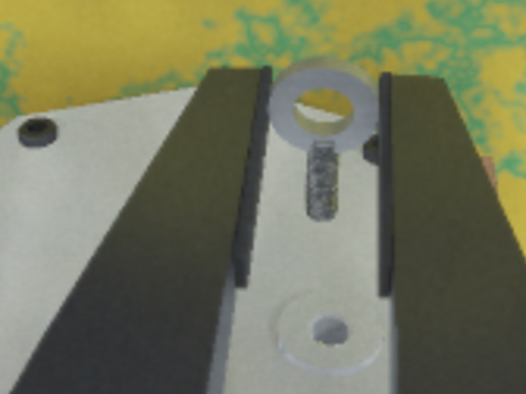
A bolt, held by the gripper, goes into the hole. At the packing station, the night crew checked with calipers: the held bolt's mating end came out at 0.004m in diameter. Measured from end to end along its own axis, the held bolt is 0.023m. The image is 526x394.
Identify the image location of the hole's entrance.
(330, 328)
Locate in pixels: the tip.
(321, 212)
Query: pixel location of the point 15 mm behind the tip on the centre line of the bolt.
(323, 119)
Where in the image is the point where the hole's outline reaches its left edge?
(311, 327)
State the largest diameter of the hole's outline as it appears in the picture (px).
38 px
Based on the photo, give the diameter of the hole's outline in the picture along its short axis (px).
28 px
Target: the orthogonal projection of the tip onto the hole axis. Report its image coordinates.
(333, 207)
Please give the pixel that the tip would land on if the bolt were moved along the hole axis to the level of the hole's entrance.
(318, 333)
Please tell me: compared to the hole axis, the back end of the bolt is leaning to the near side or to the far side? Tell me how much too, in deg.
Near side, 6°
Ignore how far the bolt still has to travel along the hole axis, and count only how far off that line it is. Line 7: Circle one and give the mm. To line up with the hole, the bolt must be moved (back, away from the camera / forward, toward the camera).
Back, away from the camera, 0.9 mm
